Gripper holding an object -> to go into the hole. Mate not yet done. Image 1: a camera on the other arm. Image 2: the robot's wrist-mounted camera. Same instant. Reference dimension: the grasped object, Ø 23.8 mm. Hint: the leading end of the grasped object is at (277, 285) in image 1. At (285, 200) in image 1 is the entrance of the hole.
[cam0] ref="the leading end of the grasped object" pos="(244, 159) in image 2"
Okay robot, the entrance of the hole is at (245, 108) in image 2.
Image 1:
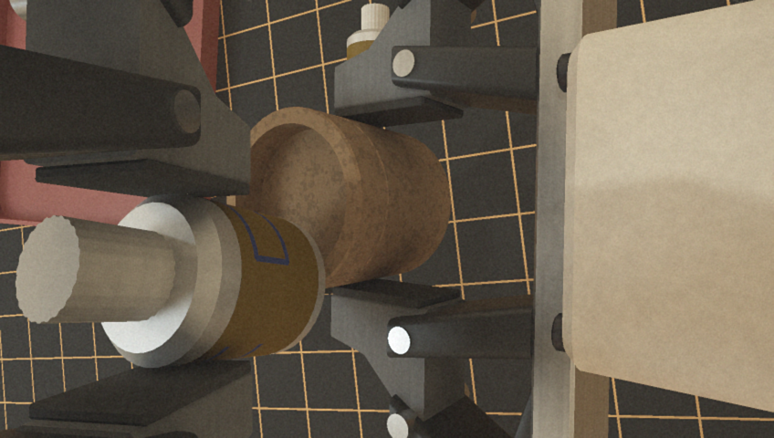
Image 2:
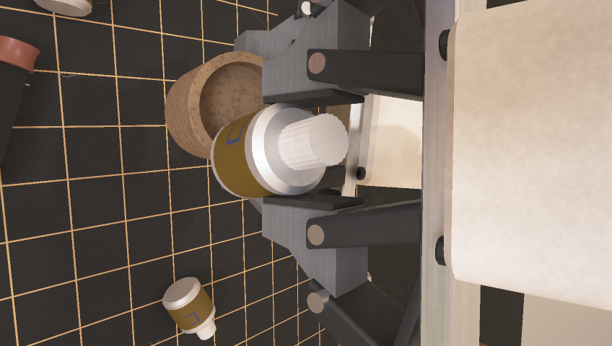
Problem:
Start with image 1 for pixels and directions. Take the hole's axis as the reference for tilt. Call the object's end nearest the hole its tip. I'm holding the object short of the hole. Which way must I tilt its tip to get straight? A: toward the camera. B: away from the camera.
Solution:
A
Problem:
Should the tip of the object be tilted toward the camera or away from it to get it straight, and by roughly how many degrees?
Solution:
Toward the camera, 7°
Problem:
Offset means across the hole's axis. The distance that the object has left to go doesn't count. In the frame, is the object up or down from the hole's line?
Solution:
It's down from the line in the frame.
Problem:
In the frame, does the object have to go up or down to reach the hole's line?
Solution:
It has to go up in the frame.
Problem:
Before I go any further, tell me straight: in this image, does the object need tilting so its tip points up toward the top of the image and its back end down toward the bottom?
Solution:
Yes
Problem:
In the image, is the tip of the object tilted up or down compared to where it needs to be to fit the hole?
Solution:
down
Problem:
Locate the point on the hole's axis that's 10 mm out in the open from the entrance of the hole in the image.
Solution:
(242, 198)
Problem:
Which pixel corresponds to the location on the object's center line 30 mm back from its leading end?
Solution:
(123, 273)
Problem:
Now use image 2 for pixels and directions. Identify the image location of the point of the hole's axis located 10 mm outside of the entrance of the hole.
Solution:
(258, 106)
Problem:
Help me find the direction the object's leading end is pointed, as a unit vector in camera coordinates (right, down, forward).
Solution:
[-0.61, 0.10, 0.79]
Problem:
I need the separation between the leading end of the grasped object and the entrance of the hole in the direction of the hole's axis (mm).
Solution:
2 mm
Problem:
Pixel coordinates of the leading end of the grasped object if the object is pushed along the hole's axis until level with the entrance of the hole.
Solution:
(241, 159)
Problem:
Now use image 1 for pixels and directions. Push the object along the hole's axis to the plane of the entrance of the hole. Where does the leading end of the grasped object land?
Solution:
(285, 283)
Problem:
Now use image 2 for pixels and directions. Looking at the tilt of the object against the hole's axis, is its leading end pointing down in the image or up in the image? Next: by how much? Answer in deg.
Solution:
Down, 9°
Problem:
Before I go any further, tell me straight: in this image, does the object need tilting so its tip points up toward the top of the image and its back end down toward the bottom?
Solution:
Yes
